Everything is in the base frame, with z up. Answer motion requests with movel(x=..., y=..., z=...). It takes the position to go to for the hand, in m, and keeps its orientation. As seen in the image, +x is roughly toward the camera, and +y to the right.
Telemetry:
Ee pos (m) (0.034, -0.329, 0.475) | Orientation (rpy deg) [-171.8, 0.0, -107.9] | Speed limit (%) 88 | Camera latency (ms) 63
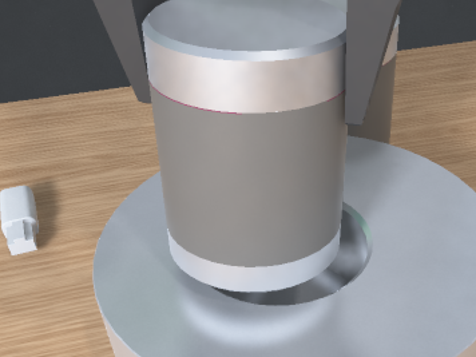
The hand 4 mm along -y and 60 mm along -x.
movel(x=-0.026, y=-0.333, z=0.475)
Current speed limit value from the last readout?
88%
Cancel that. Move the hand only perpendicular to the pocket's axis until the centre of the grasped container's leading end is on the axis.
movel(x=0.029, y=-0.319, z=0.475)
